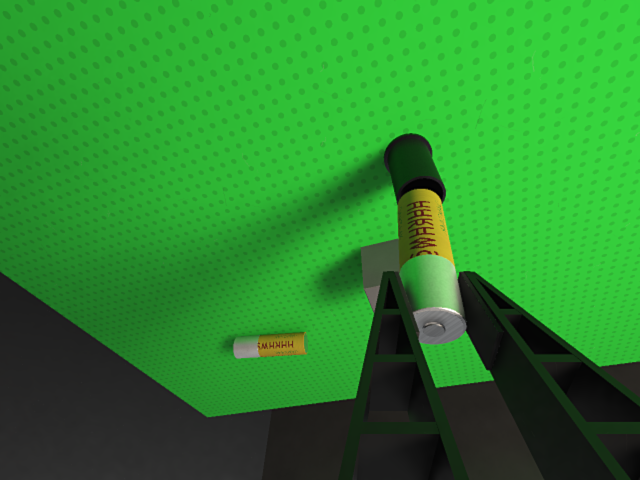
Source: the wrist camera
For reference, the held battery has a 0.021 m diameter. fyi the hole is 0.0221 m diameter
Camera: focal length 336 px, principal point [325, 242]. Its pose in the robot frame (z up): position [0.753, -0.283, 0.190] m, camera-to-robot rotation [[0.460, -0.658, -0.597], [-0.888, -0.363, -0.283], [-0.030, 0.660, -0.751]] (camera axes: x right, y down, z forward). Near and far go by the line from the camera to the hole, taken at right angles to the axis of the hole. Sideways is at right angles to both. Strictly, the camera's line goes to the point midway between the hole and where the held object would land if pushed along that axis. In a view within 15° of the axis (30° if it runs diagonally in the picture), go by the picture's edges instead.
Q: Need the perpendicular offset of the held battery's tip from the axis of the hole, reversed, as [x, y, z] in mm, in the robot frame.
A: [1.0, -2.4, 0.0]

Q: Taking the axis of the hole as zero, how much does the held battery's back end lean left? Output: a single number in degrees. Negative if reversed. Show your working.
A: Leading end at [419, 206]
50 mm back along its center line: [428, 283]
If it were straight, that would be at [442, 283]
The difference has a component of 13.6 px left
At about 2.74 px/mm, that's 13.6 / 2.74 = 5.0 mm
Its back end leans asin(5.0 / 50) = 6° that way, so its leading end points right
Answer: 6

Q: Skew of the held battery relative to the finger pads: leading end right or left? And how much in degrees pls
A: 8° right

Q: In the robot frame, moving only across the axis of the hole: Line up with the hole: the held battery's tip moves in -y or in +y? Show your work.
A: Move right ≈ 2.2 mm, along [0.78, -0.62, 0.00]
Move away from the camera ≈ 1.3 mm, along [-0.62, -0.78, 0.00]
y: 2.2 × -0.62 + 1.3 × -0.78 = -2.4 mm
Answer: -y

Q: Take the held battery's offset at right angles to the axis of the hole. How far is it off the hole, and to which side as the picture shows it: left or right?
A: 2.2 mm to the left

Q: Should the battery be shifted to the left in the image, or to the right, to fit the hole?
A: It should be shifted to the right.

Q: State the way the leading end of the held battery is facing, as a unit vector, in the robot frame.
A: [0.05, -0.09, -0.99]

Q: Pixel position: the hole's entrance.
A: [420, 197]

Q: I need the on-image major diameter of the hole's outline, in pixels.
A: 45

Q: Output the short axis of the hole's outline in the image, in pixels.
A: 35

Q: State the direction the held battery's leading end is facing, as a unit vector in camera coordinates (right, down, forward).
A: [0.14, -0.66, 0.74]

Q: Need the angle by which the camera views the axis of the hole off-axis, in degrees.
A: 36

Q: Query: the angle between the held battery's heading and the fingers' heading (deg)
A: 16

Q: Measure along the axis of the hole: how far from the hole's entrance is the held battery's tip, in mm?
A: 8.8 mm

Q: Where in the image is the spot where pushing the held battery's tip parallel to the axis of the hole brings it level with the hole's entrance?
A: [415, 196]
